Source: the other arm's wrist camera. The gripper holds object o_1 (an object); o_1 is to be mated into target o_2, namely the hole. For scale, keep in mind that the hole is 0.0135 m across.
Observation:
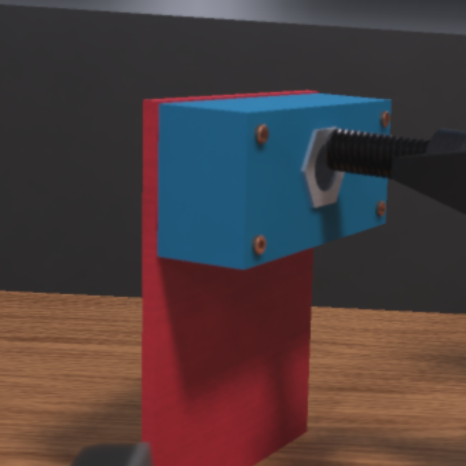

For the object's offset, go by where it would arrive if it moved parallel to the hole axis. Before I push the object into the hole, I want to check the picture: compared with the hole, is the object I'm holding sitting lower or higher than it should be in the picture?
higher
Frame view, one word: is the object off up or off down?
up
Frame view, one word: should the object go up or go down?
down
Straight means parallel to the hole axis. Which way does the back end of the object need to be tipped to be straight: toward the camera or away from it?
The back end needs to be tipped away from the camera.
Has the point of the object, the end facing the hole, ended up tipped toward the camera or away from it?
Away from it
